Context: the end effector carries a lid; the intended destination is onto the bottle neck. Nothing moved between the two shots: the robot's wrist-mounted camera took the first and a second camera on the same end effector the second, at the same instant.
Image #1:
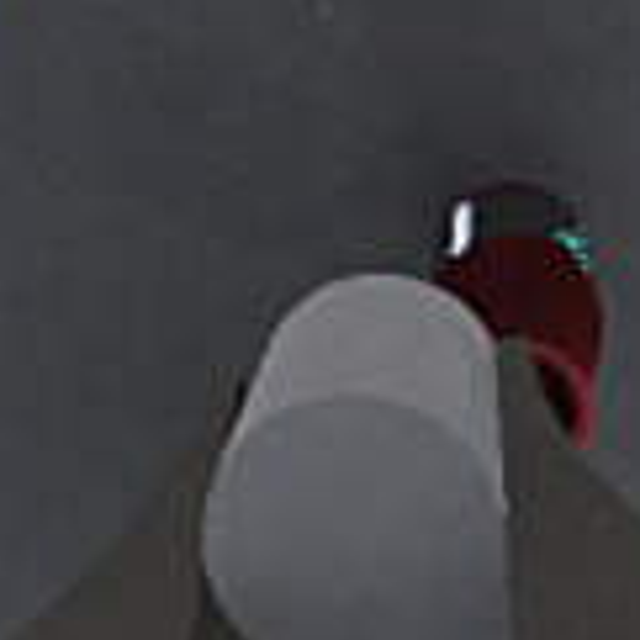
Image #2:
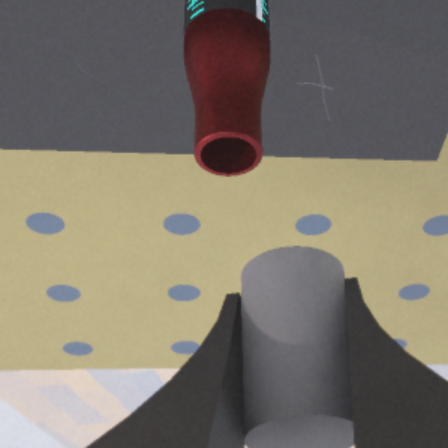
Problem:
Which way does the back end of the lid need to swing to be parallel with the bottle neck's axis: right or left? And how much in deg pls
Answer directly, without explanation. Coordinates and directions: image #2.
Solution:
0.0°
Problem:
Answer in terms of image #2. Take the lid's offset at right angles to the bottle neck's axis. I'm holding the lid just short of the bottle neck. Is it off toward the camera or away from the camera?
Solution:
It's off away from the camera.
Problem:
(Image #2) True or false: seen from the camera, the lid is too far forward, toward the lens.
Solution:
False
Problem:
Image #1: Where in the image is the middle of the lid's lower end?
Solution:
(381, 392)
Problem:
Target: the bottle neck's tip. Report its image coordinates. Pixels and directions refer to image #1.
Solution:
(517, 412)
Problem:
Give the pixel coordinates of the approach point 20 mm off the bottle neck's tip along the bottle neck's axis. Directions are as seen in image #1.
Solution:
(521, 494)
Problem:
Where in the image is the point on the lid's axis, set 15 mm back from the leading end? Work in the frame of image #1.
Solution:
(369, 459)
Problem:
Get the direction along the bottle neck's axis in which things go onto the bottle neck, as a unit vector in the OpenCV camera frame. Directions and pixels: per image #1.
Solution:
[0.06, -0.18, 0.98]
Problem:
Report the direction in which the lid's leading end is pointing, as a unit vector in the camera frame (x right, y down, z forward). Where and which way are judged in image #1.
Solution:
[0.06, -0.18, 0.98]
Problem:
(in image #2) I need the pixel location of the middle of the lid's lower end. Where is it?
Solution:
(292, 274)
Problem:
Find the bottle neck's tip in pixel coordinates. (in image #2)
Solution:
(228, 155)
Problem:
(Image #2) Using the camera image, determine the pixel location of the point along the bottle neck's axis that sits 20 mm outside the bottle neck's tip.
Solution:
(229, 246)
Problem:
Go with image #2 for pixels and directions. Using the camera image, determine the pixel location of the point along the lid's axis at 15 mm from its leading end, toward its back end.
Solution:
(297, 351)
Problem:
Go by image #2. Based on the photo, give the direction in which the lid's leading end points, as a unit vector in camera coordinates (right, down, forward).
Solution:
[-0.06, -0.79, 0.60]
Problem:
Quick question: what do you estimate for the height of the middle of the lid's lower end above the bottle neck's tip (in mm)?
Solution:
20.9
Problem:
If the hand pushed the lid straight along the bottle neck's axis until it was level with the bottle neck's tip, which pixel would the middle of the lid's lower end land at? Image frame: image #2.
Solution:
(286, 180)
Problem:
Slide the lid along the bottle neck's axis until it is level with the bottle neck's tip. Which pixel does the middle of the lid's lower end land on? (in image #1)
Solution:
(395, 318)
